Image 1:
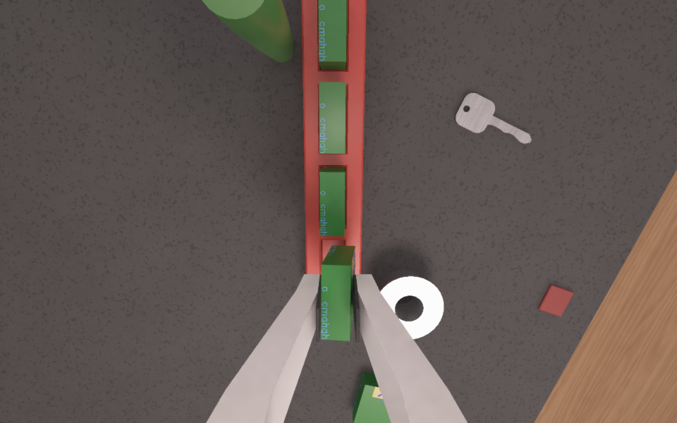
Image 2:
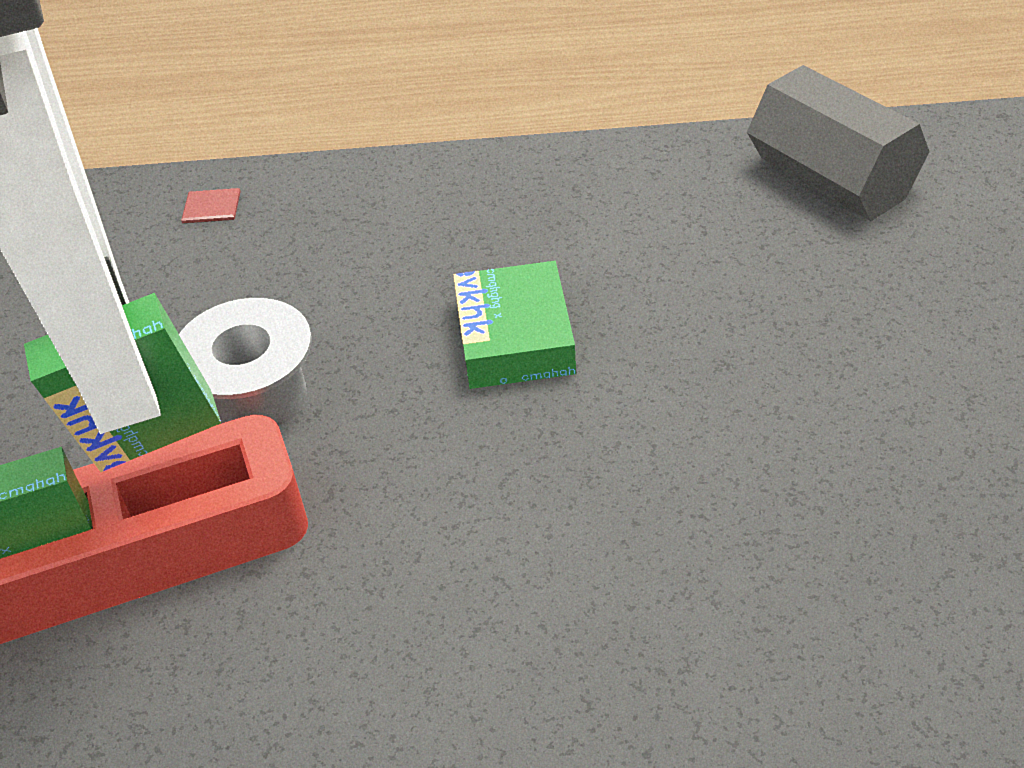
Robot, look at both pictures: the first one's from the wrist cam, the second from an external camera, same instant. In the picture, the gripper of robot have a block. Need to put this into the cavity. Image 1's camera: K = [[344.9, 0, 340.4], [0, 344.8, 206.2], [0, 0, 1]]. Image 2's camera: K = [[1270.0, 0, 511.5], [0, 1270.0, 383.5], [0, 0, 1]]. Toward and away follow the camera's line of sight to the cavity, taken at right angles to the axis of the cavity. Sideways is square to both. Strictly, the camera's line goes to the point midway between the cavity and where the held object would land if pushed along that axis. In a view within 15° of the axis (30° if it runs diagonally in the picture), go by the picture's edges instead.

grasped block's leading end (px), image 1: [343, 275]
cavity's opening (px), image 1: [332, 268]
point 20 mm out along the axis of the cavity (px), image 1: [332, 283]
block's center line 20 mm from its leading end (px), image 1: [340, 287]
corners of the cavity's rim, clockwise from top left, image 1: [320, 240], [344, 240], [344, 295], [321, 295]
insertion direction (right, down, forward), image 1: [-0.01, -0.22, 0.98]
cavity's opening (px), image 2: [181, 478]
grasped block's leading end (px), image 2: [156, 430]
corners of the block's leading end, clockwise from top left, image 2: [92, 436], [210, 389], [221, 423], [100, 472]
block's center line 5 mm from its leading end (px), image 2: [149, 419]
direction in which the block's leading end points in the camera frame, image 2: [0.16, 0.59, 0.79]
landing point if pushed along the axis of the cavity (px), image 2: [170, 465]
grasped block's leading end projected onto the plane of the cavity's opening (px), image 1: [343, 265]
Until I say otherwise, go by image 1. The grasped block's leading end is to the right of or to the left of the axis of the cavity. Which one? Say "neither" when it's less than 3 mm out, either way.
right
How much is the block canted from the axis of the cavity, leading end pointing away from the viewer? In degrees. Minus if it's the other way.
7
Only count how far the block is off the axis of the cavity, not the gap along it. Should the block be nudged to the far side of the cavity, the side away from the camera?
Yes
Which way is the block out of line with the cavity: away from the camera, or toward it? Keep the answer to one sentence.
It is out of line toward the camera.
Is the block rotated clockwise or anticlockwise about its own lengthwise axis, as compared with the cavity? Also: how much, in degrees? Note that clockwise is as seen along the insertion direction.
0°
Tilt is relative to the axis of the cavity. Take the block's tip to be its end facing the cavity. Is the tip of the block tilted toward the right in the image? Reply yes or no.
yes
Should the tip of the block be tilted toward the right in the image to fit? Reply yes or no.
no
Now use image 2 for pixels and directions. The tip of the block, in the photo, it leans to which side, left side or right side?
right
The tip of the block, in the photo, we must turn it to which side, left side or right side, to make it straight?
left
